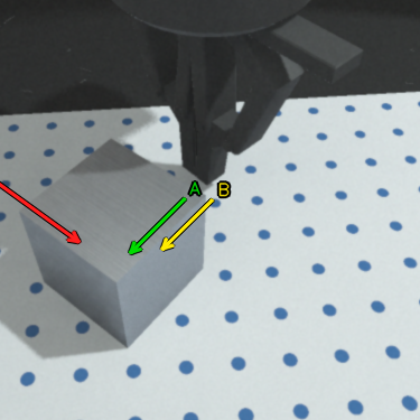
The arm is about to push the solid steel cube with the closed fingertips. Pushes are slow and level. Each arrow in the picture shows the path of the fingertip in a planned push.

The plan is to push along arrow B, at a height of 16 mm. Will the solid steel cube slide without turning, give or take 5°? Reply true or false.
false
